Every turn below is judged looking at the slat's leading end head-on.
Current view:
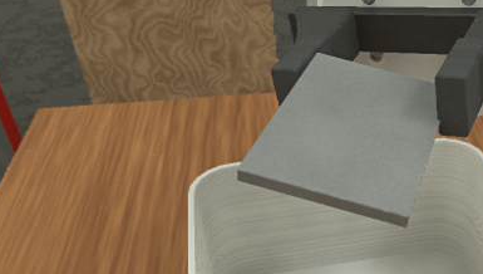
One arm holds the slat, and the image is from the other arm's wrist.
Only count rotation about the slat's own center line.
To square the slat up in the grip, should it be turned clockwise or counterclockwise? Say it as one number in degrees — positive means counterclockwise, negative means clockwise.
16
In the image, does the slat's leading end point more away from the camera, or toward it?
toward
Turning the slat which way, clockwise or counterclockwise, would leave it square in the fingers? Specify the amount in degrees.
16° counterclockwise
